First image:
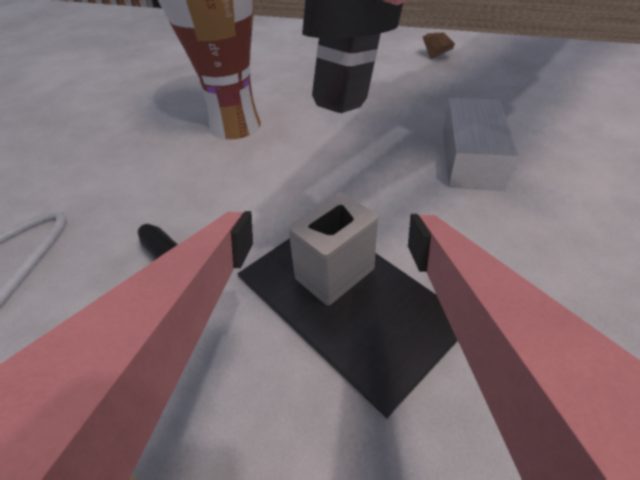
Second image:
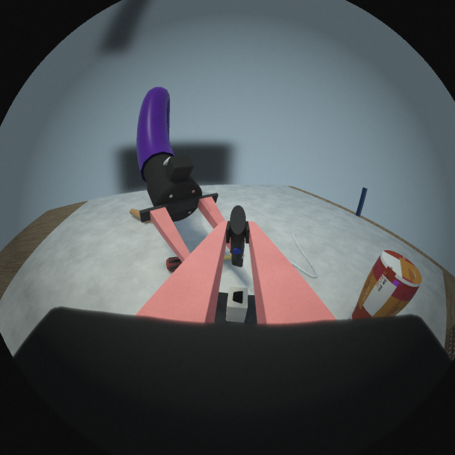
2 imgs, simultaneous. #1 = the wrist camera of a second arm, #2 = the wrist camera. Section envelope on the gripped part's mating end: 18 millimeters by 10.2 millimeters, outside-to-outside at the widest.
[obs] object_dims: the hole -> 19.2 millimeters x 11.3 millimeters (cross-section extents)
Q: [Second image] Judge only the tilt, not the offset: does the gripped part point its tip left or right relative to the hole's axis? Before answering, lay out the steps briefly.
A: Tip at (237, 261)
30 mm back along its center line: (237, 236)
If it were straight, that would be at (239, 232)
The difference has a component of 1.7 px left
At about 1.23 px/mm, that's 1.7 / 1.23 = 1.4 mm
Its tail end leans asin(1.4 / 30) = 3° that way, so its tip points right
Final answer: right

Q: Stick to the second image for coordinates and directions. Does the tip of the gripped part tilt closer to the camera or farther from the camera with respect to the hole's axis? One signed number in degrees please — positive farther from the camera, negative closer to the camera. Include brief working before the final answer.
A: If it were straight, the gripped part would be seen about 52° from end-on
It's seen about 41° from end-on
Its tail end leans 52 - 41 = 11° closer to the camera, so its tip points farther from the camera
Final answer: 11

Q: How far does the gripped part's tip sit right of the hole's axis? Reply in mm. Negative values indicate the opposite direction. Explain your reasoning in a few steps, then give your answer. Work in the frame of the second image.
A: Tip at (237, 261), hole at (237, 296)
Gap along the axis ≈ 51.6 mm
Pushed straight in, it lands at (233, 296)
Its miss has a component of 4.3 px left
Scale that way ≈ 0.89 px/mm
Offset = 4.3 / 0.89 = 4.8 mm
Final answer: -4.8
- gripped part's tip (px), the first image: (341, 105)
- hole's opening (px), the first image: (333, 221)
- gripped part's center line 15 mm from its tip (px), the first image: (350, 53)
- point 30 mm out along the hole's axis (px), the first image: (331, 158)
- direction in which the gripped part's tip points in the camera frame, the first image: [-0.13, 0.76, 0.63]
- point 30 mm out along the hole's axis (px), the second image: (240, 278)
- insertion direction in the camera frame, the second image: [-0.06, 0.89, 0.45]
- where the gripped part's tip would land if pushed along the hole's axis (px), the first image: (342, 227)

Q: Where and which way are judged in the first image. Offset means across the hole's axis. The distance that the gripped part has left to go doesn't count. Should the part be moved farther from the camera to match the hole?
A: Yes

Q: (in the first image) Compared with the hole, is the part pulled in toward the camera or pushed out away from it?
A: Pulled in
